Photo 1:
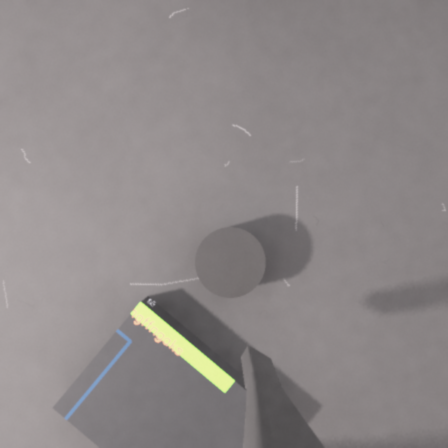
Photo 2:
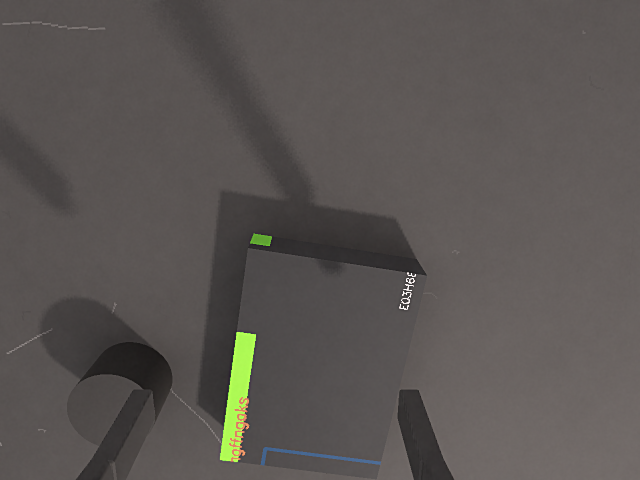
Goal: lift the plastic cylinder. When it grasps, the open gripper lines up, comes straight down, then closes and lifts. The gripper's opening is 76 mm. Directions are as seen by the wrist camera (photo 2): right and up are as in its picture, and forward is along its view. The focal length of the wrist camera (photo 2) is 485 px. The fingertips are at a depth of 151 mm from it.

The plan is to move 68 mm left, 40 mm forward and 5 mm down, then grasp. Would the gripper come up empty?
No.
